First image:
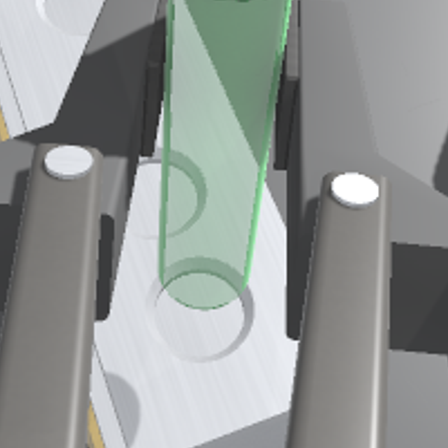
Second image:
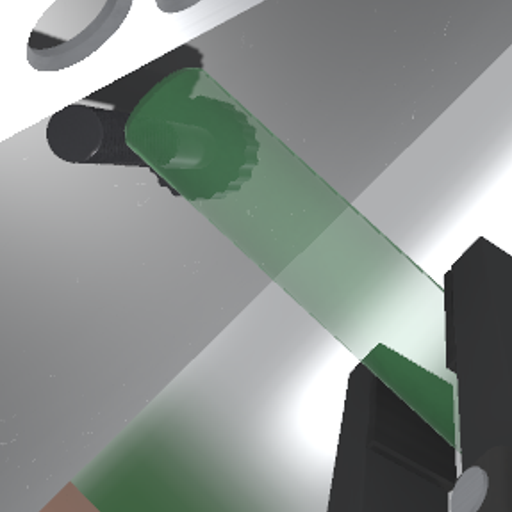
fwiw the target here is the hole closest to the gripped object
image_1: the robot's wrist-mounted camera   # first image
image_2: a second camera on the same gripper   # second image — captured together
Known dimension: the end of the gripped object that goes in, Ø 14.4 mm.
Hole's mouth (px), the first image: [199, 308]
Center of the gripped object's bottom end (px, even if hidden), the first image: [204, 268]
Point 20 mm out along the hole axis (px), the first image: [205, 252]
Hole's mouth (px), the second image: [82, 23]
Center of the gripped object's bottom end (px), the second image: [161, 103]
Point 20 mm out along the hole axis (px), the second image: [184, 120]
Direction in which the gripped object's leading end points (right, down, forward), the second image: [-0.74, -0.67, 0.05]
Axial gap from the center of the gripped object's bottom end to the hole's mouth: 1.63 cm
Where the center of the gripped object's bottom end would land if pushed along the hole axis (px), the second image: [78, 23]
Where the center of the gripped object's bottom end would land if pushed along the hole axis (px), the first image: [199, 312]
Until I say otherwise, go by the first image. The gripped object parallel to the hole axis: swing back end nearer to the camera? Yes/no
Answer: Yes
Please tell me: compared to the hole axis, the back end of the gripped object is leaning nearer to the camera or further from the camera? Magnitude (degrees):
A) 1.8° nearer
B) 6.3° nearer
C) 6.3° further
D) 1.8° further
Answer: D
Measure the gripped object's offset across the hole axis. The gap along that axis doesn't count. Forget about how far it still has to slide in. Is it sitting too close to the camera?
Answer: Yes
